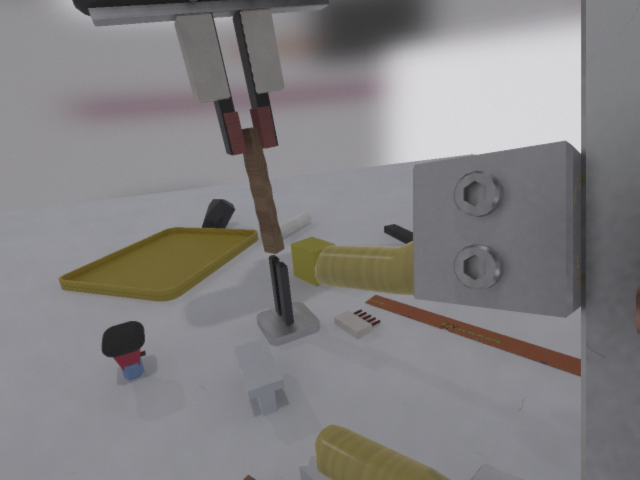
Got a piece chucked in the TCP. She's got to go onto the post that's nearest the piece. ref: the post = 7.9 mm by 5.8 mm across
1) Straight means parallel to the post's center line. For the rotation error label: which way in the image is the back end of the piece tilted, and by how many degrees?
Left, 5°

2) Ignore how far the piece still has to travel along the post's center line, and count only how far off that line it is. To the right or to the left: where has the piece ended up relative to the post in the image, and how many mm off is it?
To the right, 1.4 mm

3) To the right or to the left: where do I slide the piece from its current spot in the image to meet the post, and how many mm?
To the left, 1.4 mm

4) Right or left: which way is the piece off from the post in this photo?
It's off to the right.

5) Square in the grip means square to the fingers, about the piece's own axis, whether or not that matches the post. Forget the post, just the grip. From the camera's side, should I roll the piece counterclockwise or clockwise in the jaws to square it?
clockwise

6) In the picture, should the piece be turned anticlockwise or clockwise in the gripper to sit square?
clockwise

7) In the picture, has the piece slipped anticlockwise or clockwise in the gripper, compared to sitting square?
anticlockwise

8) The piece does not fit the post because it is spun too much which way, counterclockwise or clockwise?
counterclockwise
